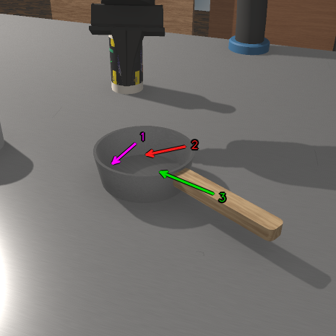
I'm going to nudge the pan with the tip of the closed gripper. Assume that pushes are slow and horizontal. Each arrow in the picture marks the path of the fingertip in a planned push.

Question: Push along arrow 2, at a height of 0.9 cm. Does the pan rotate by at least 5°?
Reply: Yes.
